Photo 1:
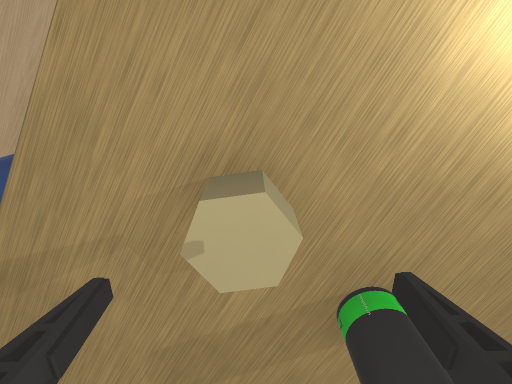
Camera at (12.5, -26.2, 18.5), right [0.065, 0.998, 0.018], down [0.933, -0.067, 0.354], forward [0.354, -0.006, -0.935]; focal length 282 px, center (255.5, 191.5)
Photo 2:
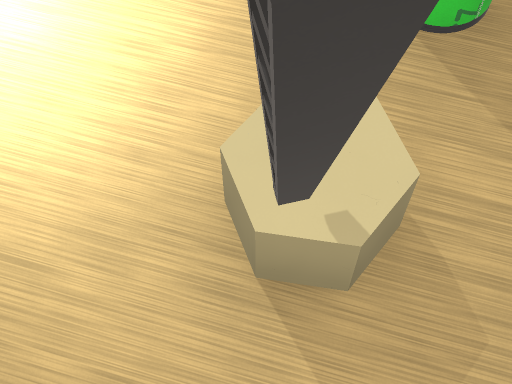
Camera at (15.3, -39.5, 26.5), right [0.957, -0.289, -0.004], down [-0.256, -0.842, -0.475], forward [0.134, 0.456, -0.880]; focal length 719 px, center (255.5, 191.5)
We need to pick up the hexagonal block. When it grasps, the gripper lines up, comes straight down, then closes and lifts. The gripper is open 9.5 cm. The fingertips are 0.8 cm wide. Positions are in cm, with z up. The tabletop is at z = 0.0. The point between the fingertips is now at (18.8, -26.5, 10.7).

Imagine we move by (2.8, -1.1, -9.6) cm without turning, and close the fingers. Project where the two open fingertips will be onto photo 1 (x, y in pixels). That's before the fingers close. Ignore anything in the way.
(170, 227) and (307, 225)

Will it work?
Yes.

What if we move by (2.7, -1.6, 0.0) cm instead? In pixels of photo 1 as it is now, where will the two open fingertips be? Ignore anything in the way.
(87, 348) and (343, 343)

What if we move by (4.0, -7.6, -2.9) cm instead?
(3, 325) and (200, 321)

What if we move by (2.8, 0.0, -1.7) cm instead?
(146, 314) and (367, 310)

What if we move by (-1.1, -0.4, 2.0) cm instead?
(51, 306) and (418, 299)

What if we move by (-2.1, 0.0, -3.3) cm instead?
(136, 194) and (361, 191)

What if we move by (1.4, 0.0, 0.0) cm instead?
(122, 318) and (389, 313)
